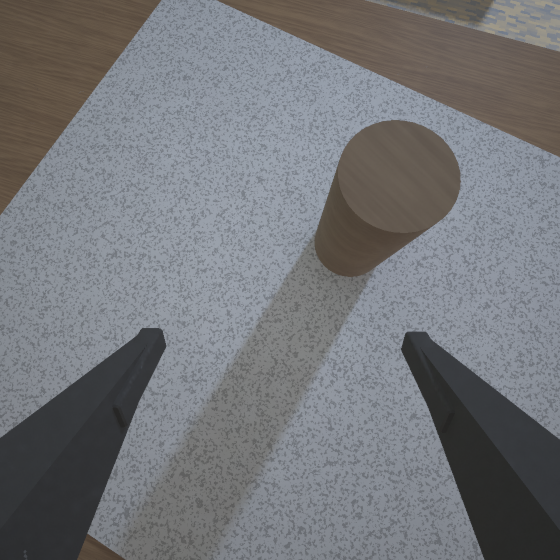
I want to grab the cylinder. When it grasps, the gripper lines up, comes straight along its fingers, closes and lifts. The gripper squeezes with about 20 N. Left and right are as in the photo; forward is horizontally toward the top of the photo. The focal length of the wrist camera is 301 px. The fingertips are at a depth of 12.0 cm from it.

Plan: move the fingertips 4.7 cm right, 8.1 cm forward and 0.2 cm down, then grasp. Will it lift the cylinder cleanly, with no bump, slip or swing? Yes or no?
Yes
